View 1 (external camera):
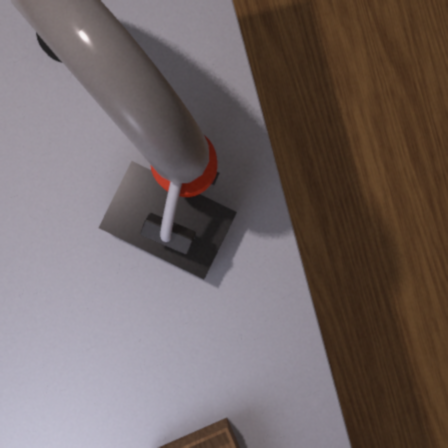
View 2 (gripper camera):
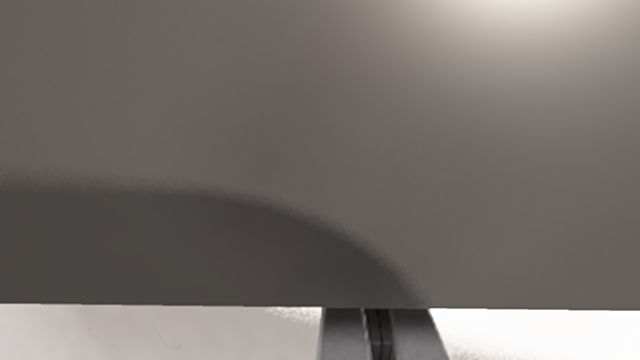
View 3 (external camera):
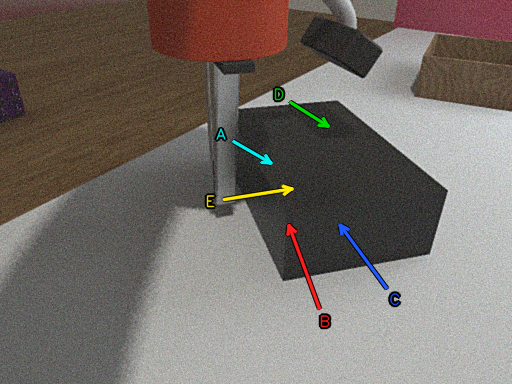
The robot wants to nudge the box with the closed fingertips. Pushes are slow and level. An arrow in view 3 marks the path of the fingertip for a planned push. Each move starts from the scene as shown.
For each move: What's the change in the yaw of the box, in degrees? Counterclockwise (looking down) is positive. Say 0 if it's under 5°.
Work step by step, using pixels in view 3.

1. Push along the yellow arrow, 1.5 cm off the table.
Center of mass: (315, 173)
Path: (224, 199) to (291, 188)
Looking along the push, its line passes 0.1 cm left of the center of mass.
That leaves almost no lever to turn it.
Answer: 0

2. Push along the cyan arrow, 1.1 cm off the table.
Center of mass: (315, 173)
Path: (233, 141) to (270, 162)
Looking along the push, its line passes 0.2 cm left of the center of mass.
That leaves almost no lever to turn it.
Answer: 0

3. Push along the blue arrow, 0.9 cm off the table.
Center of mass: (315, 173)
Path: (386, 287) to (340, 225)
Looking along the push, its line passes 0.2 cm right of the center of mass.
That leaves almost no lever to turn it.
Answer: 0
